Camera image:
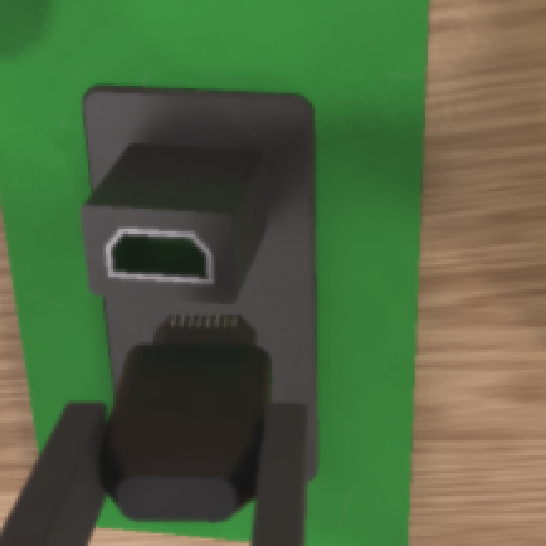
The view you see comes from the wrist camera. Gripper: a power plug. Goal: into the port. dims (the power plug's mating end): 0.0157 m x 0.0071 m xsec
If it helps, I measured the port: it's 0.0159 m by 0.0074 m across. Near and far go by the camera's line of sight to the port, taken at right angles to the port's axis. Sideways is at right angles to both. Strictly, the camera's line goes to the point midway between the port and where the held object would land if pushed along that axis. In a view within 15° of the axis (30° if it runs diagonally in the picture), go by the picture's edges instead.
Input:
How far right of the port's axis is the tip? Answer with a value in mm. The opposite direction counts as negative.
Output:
12.3

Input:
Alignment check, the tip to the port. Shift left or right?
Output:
left

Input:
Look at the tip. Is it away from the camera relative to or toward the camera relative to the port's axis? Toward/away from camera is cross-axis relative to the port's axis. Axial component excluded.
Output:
away

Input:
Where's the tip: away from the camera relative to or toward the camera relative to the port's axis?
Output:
away

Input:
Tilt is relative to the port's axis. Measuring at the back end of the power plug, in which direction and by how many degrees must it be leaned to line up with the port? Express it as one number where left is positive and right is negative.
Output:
+7°

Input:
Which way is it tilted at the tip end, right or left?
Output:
left

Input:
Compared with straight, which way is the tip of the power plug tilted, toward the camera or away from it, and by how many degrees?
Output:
Away from the camera, 4°

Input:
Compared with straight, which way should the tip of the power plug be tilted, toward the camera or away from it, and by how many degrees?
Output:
Toward the camera, 4°
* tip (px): (206, 333)
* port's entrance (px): (158, 255)
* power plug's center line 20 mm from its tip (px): (193, 405)
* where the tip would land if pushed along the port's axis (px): (217, 308)
